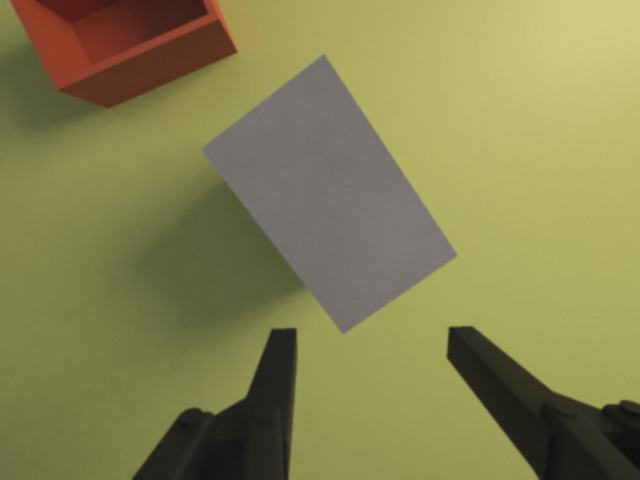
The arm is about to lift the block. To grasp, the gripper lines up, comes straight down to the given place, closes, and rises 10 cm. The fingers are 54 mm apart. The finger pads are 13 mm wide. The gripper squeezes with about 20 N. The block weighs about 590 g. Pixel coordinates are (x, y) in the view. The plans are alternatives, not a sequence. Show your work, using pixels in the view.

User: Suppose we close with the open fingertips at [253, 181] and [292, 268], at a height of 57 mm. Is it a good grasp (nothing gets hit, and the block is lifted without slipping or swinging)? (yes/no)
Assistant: Way in: a finger hits the block at [228, 185].
Answer: no

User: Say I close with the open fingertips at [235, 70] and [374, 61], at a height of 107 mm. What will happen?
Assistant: Way in: clear.
Between the pads: nothing. They close 7 mm short of it.
Answer: The fingers miss it, and close on air.
